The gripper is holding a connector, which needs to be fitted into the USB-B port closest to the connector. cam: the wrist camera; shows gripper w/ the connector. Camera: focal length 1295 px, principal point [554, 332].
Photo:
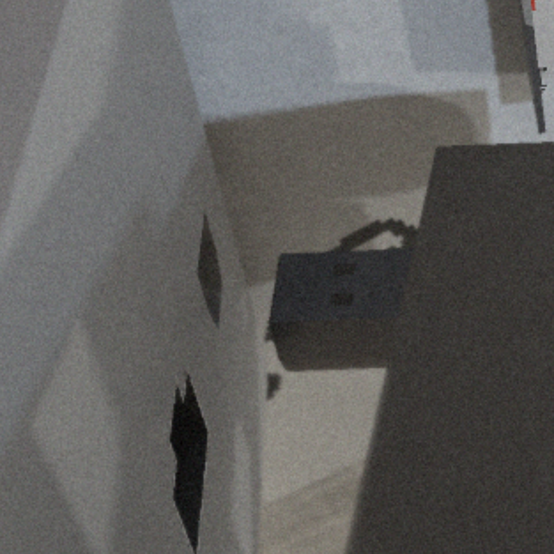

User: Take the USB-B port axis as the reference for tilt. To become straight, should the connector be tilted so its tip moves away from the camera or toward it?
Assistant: It should be tilted so its tip moves toward the camera.

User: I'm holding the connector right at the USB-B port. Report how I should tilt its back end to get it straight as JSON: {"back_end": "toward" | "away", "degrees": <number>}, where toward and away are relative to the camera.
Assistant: {"back_end": "away", "degrees": 3}

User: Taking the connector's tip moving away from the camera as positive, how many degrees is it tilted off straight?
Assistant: 3°

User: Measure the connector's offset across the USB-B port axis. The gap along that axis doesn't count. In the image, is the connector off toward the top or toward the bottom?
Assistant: Bottom

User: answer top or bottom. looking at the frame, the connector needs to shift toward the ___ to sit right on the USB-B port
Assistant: top

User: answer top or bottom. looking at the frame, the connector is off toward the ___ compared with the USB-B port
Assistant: bottom

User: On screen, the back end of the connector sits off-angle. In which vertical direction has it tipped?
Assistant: Down

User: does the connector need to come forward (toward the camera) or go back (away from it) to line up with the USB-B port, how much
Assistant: back, 2.1 mm

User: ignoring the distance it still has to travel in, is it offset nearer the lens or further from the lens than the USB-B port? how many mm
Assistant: nearer the lens, 2.1 mm

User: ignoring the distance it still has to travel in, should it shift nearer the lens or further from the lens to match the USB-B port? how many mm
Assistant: further from the lens, 2.1 mm
